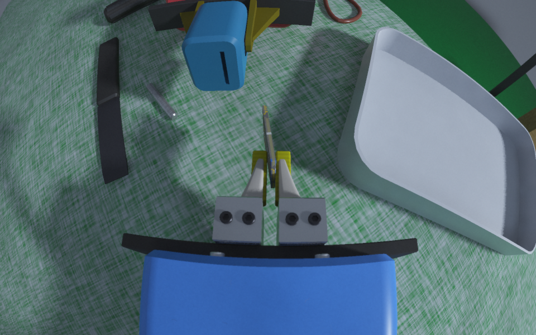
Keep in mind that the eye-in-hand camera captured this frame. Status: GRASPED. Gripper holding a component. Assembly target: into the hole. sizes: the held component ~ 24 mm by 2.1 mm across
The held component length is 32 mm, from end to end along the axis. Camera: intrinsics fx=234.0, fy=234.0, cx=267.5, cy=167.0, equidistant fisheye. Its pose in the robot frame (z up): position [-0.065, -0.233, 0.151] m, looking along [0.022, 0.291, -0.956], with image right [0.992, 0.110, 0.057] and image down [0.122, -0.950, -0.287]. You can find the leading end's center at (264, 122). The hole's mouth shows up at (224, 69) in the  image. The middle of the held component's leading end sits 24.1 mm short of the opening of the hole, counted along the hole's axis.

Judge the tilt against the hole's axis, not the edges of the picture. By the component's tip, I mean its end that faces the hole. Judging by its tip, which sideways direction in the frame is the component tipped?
Left
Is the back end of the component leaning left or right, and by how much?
Right, 6.7°
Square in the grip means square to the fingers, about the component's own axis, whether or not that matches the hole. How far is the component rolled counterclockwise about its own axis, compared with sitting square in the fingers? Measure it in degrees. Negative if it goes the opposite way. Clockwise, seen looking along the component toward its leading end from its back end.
0.6
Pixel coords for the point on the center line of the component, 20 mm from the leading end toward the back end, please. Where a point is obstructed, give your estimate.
(269, 153)
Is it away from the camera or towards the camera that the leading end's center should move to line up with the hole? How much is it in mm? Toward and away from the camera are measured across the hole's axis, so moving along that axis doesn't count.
11.6 mm towards
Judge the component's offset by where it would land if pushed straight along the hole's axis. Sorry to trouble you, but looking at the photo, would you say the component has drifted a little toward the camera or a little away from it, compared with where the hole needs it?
away
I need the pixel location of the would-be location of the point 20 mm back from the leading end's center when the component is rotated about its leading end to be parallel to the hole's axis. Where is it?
(263, 157)
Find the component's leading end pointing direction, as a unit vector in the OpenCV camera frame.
[-0.12, -0.85, 0.52]
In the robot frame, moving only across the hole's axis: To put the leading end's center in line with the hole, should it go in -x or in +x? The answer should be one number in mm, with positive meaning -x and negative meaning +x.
22.6
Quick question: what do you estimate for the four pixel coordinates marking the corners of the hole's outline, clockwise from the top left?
(219, 51), (224, 51), (229, 84), (225, 84)
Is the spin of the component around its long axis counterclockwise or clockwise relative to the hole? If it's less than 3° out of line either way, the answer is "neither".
neither
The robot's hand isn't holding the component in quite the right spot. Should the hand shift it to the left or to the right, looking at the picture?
It should shift it to the left.
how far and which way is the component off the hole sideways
23.7 mm right
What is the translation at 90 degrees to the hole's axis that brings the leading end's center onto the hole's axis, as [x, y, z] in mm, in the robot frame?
[-22.6, -0.5, 13.6]
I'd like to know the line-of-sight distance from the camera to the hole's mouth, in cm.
12.7 cm
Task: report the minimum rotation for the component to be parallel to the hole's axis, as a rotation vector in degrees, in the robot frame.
[9, 0, -8]
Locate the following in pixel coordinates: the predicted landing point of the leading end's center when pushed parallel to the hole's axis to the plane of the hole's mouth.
(266, 87)
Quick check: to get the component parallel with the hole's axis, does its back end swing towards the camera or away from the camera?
Away
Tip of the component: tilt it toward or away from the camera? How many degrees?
Toward, 9.8°
